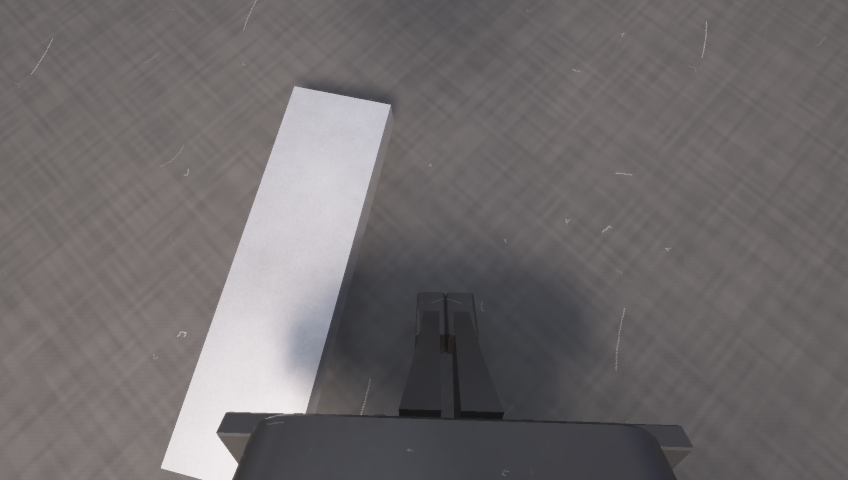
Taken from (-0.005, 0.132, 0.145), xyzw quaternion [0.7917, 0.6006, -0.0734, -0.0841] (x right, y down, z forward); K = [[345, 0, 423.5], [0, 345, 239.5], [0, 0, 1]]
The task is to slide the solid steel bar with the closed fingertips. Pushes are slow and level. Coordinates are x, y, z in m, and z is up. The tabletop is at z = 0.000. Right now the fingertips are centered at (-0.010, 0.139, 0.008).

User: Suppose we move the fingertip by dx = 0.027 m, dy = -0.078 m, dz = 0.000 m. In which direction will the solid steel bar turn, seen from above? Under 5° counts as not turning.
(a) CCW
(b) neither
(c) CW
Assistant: c
